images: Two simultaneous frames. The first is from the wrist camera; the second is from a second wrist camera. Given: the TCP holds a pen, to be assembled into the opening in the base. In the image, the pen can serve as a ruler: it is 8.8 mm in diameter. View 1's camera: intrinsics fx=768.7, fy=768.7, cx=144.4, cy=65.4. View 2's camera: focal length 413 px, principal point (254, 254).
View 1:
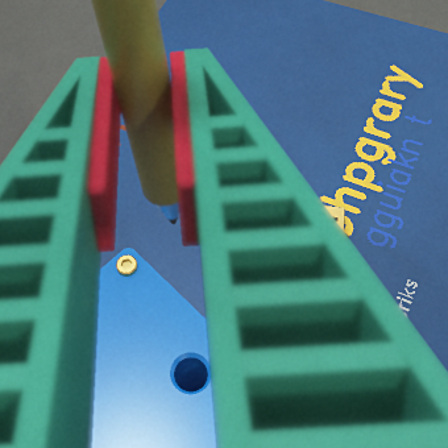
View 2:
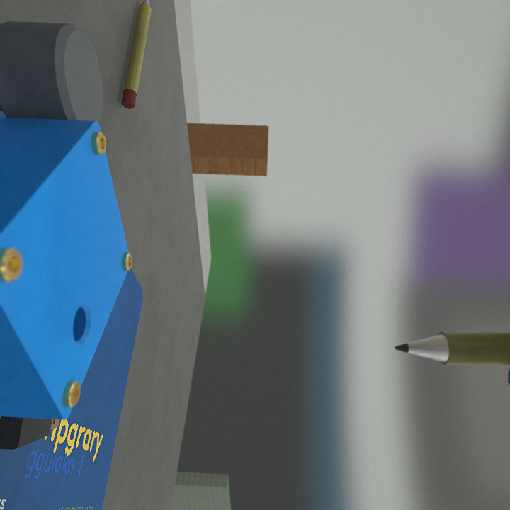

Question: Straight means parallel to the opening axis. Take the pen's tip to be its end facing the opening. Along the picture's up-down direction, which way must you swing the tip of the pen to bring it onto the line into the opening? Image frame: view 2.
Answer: Upward

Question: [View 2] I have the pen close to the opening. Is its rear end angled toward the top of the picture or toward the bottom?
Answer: Top

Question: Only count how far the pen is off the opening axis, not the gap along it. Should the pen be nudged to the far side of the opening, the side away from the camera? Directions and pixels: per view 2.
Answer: Yes

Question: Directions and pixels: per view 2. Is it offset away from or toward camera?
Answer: Toward

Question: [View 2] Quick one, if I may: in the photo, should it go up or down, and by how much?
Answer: Up, 2.8 mm

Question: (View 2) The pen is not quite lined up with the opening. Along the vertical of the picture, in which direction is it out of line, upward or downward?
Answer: Downward
